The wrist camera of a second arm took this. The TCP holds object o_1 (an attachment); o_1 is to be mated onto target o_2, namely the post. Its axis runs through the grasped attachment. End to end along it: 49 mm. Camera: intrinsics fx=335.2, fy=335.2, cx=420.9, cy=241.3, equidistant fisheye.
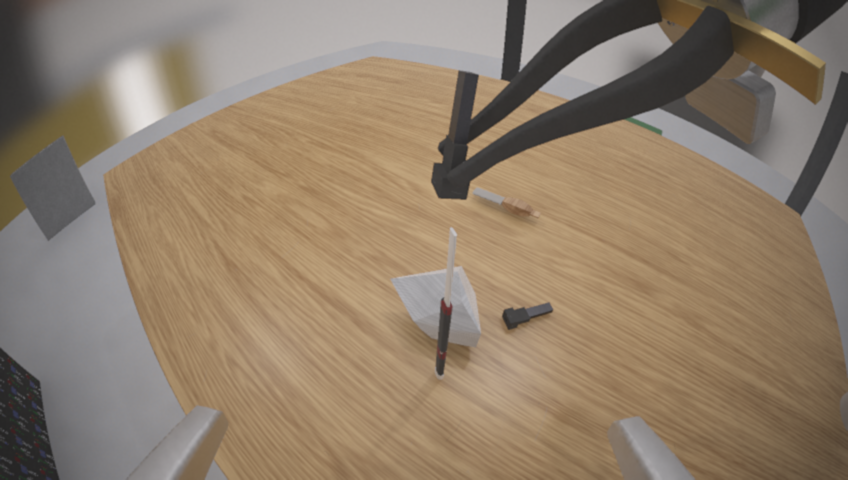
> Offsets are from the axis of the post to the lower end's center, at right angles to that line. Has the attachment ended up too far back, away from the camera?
No

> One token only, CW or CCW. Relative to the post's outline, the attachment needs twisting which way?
CCW

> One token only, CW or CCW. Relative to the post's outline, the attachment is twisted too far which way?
CW

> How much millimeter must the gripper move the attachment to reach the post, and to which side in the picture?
3.7 mm to the right

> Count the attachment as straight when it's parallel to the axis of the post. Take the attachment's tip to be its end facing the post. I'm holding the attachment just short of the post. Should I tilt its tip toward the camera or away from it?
Away from the camera.

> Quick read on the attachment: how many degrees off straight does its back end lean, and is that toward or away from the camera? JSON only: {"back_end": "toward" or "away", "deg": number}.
{"back_end": "away", "deg": 11}

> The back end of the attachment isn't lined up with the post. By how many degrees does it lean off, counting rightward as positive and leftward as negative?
+6°

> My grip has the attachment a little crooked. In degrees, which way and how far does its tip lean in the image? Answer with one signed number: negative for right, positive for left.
6°

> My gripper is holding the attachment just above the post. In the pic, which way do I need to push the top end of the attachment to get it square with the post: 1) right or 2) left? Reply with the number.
2
